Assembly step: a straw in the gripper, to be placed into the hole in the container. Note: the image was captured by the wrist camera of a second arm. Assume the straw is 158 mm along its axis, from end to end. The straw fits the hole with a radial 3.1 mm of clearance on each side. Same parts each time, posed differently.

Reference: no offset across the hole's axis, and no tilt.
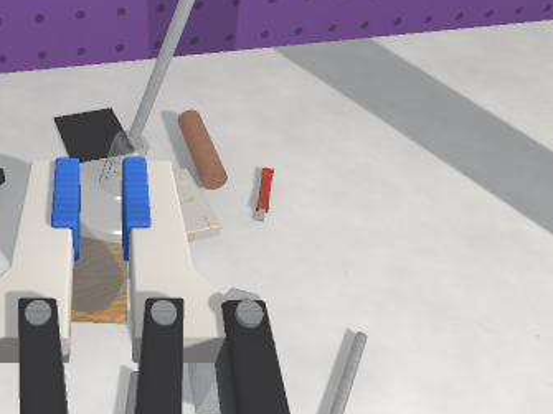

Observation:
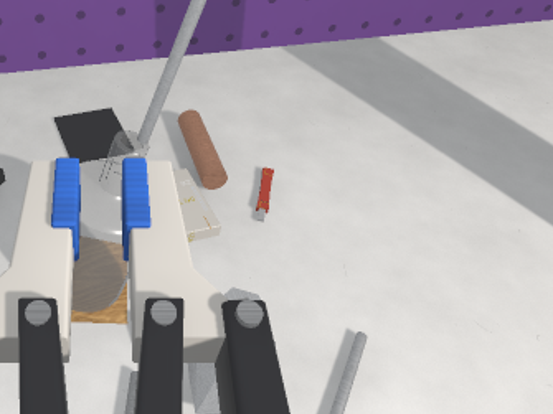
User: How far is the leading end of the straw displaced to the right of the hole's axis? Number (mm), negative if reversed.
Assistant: 4.6
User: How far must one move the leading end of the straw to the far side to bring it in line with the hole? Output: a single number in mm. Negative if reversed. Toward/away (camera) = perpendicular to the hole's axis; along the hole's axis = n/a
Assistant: -3.7
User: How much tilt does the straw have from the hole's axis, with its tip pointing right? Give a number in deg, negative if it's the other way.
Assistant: 0
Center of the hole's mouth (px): (132, 141)
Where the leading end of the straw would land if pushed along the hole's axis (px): (142, 140)

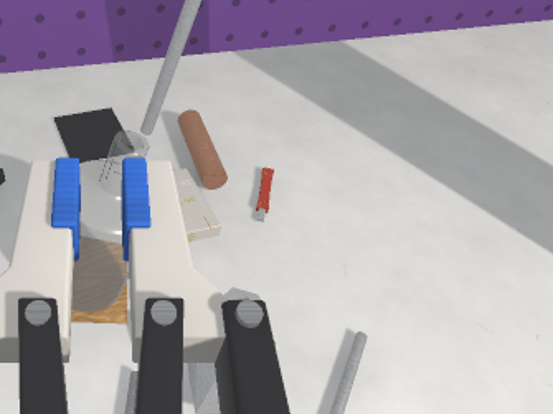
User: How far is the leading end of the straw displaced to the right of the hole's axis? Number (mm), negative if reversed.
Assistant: 4.6
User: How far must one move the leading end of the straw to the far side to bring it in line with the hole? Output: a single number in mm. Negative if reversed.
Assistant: 1.5
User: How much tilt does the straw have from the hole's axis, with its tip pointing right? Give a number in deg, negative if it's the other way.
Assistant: 2
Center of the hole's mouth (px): (132, 141)
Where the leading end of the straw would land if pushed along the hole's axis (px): (139, 146)
